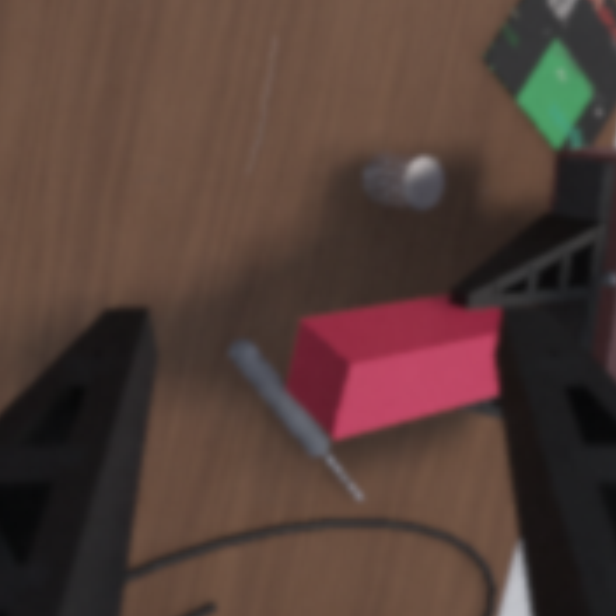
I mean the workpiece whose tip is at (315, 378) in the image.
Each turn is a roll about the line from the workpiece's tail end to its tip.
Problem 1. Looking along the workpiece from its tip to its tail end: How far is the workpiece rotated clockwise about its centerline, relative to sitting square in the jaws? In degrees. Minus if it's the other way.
14.9
